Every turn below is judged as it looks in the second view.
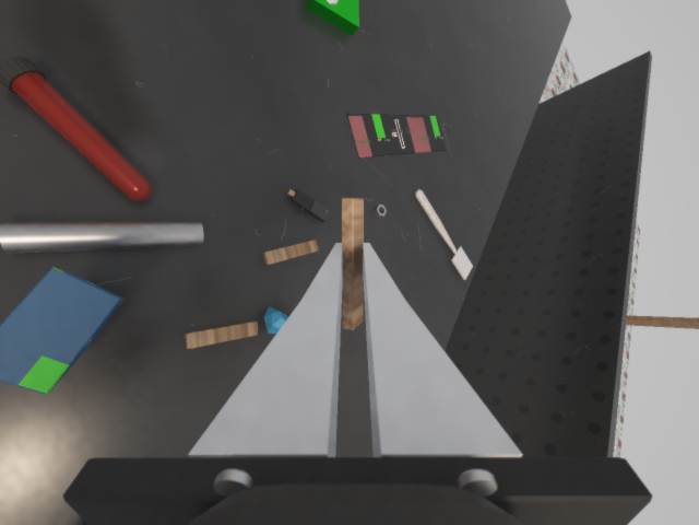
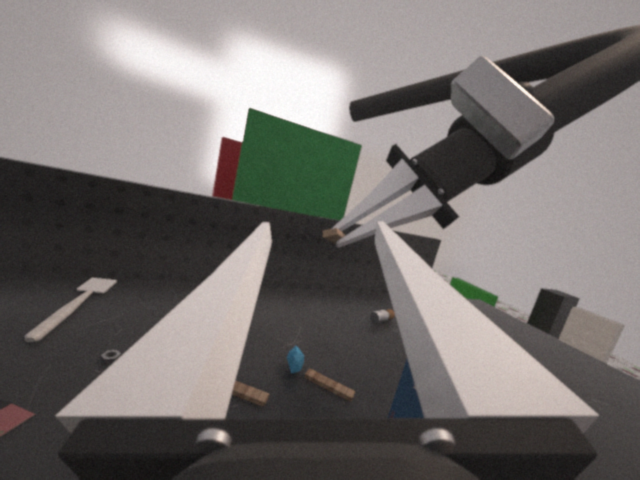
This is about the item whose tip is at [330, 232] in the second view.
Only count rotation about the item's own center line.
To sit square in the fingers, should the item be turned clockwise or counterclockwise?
counterclockwise
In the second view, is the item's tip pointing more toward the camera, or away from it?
toward
